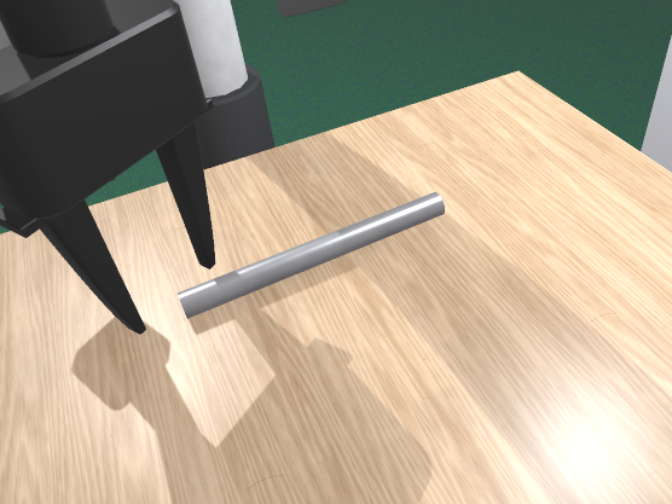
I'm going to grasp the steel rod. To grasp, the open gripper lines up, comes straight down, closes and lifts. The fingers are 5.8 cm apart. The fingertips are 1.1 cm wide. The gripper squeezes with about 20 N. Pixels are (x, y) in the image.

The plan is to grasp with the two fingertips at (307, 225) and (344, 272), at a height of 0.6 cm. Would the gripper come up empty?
No
